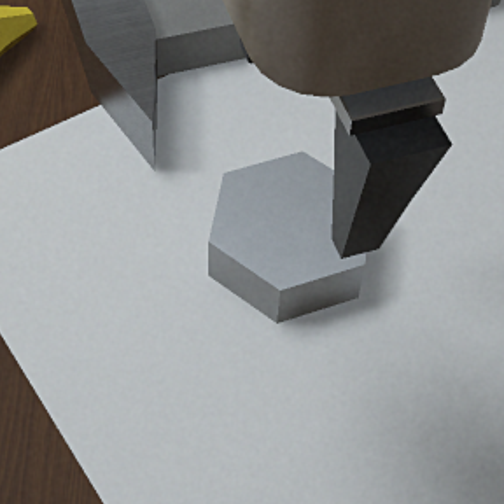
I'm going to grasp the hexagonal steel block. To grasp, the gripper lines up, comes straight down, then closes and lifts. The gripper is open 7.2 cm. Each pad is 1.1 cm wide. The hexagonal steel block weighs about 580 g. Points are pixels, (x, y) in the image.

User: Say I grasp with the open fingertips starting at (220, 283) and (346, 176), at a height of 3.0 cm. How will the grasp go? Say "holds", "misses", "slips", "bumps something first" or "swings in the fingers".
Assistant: misses
